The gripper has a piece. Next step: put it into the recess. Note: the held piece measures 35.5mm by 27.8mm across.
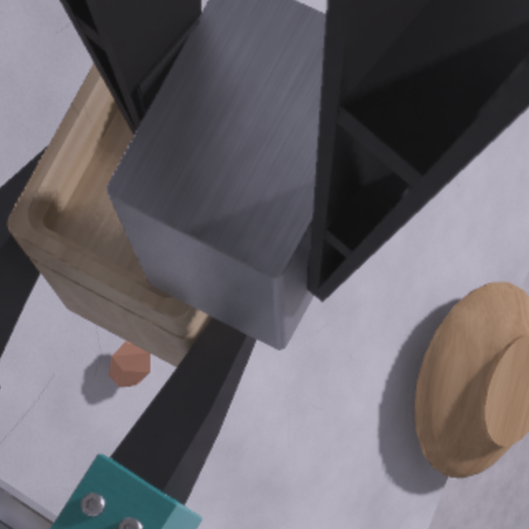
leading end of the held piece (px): (261, 229)
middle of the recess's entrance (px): (151, 166)
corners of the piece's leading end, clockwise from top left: (241, 107), (380, 174), (283, 353), (145, 283)
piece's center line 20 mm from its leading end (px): (254, 143)
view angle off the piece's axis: 32 deg
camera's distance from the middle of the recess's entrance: 13.2 cm
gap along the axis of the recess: 2.1 mm
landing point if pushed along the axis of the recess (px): (262, 236)
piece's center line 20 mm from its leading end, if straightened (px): (259, 145)
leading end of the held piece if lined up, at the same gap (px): (148, 157)

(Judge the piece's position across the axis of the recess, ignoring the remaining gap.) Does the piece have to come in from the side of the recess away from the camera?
No

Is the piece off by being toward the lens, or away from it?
Toward the lens, 16.4 mm.

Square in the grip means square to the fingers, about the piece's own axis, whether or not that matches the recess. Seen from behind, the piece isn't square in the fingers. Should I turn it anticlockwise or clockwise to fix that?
clockwise

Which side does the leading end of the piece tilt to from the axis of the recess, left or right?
right

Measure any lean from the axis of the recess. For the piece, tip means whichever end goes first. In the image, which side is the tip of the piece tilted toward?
Right
